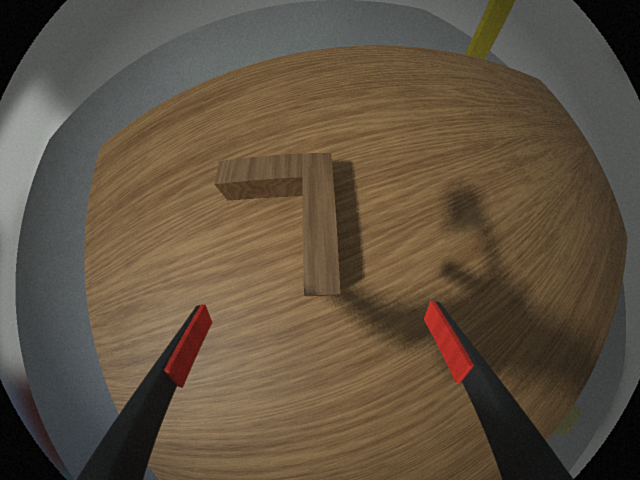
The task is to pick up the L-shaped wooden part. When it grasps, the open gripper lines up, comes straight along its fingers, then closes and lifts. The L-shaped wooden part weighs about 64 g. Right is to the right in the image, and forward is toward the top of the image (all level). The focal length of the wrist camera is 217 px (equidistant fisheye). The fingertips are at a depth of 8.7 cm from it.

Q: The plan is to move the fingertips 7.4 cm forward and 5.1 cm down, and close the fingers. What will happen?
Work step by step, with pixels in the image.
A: Open fingertips: (251, 208) and (384, 207)
Their height above the table: 1.6 cm
Way in: clear.
The fingers overlap it by 2.2 cm from their tips.
Width at the pads: 2.1 cm
Once gripped, the pads press on it head-on.
Weight: about 64 g
Center of mass: (294, 203)
The pads can hold that.
Answer: It's held firmly, and lifts cleanly.

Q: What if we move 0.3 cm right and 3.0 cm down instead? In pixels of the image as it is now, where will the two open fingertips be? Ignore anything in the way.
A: (238, 312) and (407, 308)

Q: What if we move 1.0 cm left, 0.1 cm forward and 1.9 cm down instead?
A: (209, 308) and (393, 308)
